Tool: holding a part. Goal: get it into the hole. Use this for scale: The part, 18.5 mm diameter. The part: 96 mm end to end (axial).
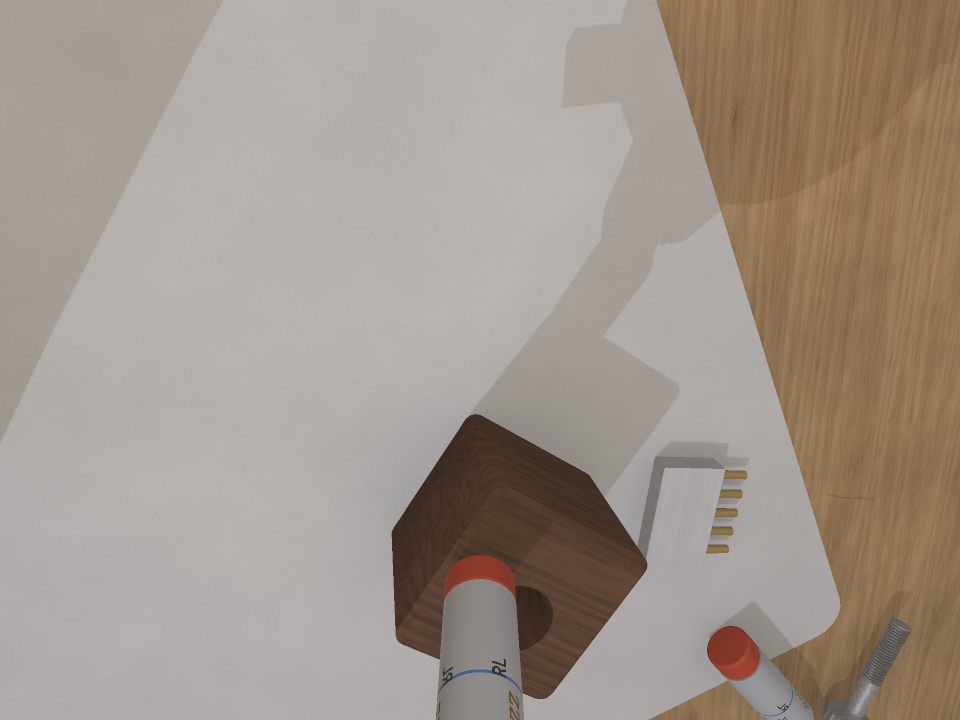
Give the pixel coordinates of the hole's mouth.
(514, 619)
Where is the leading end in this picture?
(479, 580)
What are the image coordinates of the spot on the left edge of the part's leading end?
(450, 585)
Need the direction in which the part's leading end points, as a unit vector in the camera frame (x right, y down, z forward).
[0.00, -0.40, 0.91]
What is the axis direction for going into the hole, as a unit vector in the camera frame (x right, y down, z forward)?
[-0.15, -0.30, 0.94]
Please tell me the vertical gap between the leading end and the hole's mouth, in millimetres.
4.5 mm
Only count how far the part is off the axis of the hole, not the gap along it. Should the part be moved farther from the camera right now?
Yes
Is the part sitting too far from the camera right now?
No
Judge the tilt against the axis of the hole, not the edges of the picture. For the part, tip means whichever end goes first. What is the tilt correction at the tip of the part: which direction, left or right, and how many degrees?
Left, 10°
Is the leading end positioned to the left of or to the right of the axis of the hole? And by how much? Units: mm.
left, 6.3 mm
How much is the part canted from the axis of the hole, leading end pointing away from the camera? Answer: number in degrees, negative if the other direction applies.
-4
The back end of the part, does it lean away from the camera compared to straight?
Yes
